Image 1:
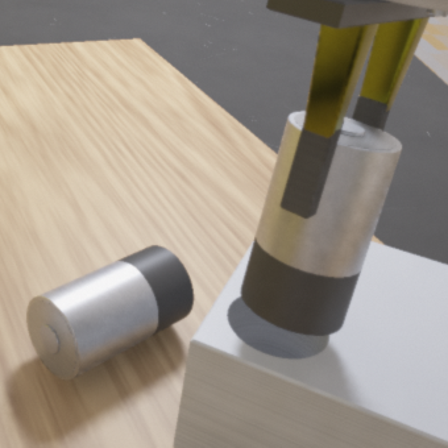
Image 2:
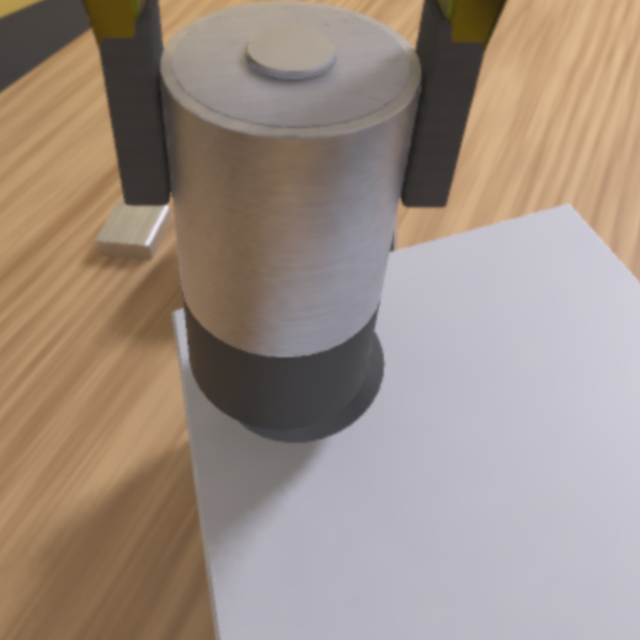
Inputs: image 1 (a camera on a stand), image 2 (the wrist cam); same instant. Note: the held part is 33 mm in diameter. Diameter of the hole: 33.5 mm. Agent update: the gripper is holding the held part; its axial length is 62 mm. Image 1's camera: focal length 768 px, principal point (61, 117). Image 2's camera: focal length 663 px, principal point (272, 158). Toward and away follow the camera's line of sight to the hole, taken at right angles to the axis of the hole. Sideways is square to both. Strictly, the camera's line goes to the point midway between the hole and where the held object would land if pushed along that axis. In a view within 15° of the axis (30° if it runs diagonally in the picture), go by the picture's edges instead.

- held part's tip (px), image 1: (290, 305)
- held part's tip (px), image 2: (278, 346)
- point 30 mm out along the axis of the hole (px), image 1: (294, 248)

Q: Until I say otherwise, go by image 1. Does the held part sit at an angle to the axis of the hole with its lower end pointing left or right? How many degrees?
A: left, 4°

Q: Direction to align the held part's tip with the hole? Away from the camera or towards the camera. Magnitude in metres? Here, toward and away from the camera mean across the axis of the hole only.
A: away, 0.0038 m
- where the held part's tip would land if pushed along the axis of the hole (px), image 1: (284, 332)
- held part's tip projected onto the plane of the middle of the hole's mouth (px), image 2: (286, 380)

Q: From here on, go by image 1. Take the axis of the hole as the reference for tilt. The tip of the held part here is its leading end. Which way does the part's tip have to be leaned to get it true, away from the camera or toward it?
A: Away

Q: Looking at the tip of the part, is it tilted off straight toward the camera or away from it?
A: Toward
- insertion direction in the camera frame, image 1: [-0.06, 0.90, 0.42]
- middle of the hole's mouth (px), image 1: (277, 323)
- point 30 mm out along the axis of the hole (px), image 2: (278, 259)
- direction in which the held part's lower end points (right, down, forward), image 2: [-0.02, 0.78, 0.63]
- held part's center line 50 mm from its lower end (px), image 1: (334, 163)
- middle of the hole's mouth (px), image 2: (299, 361)

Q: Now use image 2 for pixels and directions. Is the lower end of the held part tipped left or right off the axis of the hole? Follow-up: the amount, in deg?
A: left, 9°

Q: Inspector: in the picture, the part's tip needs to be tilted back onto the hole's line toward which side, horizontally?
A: Right

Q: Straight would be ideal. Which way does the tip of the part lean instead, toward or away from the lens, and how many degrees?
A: Away from the lens, 2°

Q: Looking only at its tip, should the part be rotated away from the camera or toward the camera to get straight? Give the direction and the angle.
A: Toward the camera, 2°
